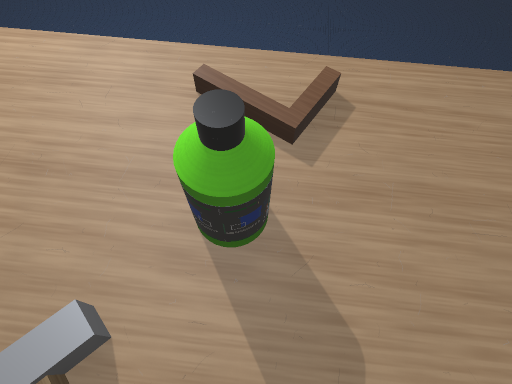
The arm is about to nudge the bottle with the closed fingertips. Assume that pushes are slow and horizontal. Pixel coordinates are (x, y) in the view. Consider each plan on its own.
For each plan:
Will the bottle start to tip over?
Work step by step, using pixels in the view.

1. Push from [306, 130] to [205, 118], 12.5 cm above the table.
Center of mass: [228, 182]
The push is 12.5 cm up, and the edge of the base is 3.3 cm past the center of mass.
Tipping takes table friction over about 0.3, and most tables have more.
Answer: Yes

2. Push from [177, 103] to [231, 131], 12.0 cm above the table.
Center of mass: [228, 182]
The push is 12.0 cm up, and the edge of the base is 3.3 cm past the center of mass.
Tipping takes table friction over about 0.3, and most tables have more.
Answer: Yes
